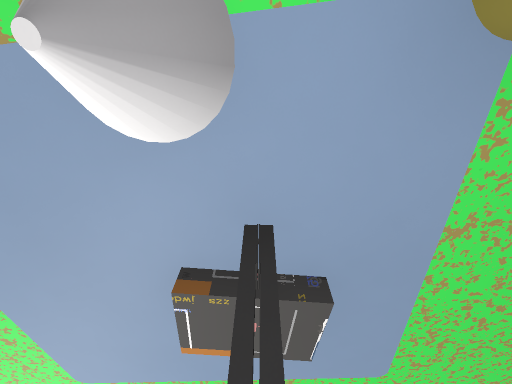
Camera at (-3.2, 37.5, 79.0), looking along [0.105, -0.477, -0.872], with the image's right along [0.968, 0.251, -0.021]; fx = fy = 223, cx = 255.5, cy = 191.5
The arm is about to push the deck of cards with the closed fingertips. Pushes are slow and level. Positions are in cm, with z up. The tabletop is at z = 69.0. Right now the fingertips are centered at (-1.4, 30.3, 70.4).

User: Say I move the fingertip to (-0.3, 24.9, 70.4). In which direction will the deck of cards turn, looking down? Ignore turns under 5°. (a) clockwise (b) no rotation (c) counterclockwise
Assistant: b

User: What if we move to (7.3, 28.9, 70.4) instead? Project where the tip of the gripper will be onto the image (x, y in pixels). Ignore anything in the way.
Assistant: (398, 287)

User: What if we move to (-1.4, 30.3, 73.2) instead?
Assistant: (257, 286)
